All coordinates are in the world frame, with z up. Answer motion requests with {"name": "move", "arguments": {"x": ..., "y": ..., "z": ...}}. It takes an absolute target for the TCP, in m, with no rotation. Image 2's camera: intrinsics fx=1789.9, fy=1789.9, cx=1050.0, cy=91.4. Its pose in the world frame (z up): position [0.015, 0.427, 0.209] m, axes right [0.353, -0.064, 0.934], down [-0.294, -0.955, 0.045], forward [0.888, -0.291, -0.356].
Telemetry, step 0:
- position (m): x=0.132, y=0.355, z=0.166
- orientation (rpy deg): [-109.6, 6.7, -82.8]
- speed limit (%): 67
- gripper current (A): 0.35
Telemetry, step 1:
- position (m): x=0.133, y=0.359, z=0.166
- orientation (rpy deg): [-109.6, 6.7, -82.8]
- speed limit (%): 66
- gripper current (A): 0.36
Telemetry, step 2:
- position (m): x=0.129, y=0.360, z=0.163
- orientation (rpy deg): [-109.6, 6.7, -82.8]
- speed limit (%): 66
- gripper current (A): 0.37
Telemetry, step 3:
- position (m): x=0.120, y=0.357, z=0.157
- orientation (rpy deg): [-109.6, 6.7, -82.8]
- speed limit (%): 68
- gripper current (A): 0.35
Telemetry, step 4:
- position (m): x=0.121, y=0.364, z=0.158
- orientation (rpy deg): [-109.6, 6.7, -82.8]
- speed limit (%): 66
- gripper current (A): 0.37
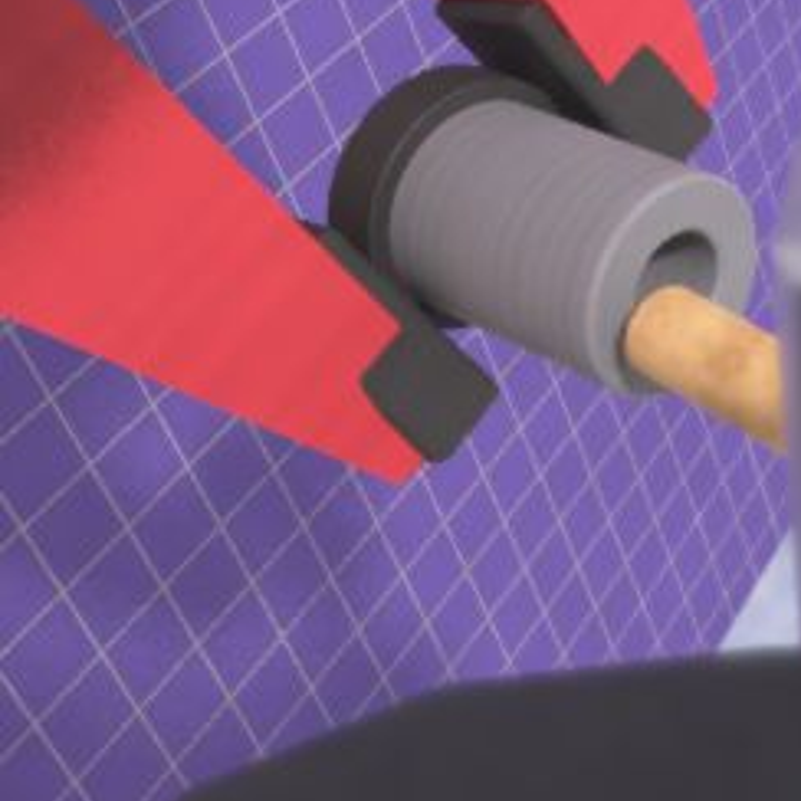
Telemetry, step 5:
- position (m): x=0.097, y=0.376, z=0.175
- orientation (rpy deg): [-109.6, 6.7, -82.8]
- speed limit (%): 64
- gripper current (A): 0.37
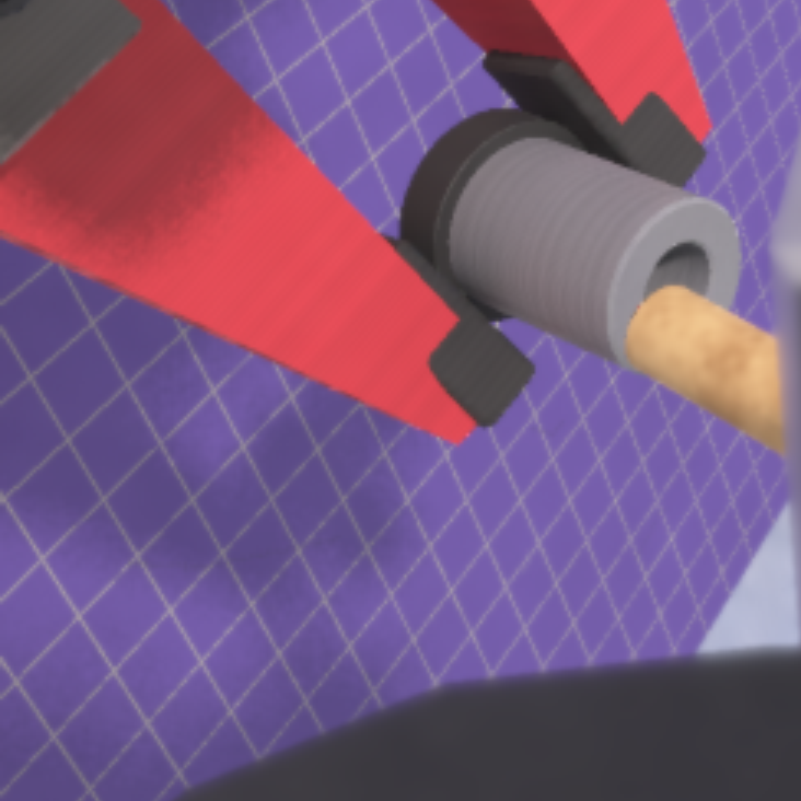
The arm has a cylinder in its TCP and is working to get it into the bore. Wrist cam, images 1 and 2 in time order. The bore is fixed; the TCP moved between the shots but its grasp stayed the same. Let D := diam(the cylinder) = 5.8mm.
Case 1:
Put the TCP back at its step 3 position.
{"name": "move", "arguments": {"x": 0.120, "y": 0.357, "z": 0.157}}
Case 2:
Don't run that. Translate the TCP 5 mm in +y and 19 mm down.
{"name": "move", "arguments": {"x": 0.097, "y": 0.381, "z": 0.156}}
